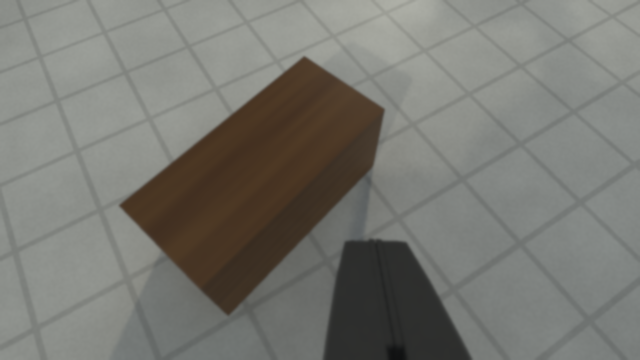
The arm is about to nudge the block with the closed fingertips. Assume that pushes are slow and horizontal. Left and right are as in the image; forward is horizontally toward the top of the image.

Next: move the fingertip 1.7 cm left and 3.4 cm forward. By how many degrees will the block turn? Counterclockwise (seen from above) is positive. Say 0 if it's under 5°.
32
